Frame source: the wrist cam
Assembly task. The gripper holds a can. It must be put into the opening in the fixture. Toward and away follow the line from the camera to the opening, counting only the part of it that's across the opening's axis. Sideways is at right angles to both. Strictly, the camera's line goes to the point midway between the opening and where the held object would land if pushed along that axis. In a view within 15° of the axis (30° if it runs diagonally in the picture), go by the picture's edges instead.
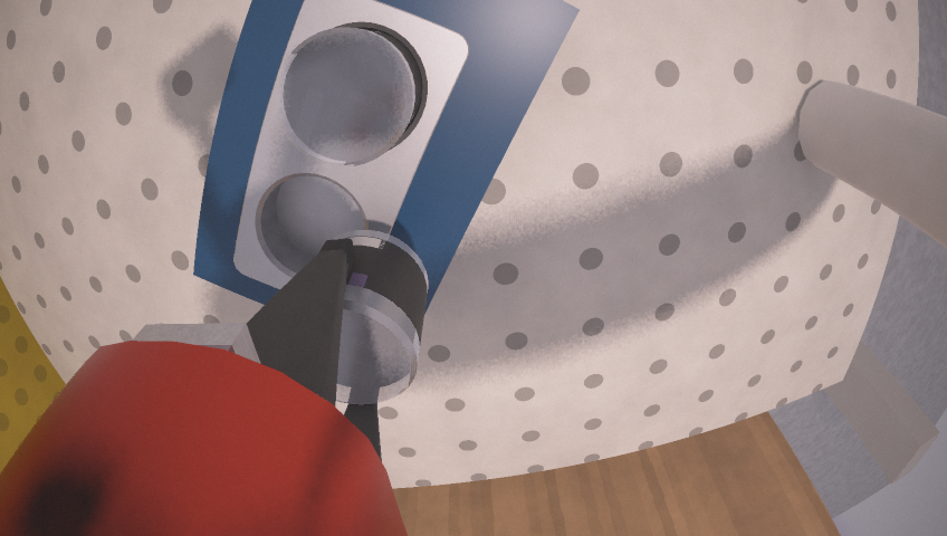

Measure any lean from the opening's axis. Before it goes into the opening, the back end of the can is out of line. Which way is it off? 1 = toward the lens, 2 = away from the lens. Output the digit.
2
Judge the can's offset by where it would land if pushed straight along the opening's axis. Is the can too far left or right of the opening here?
right
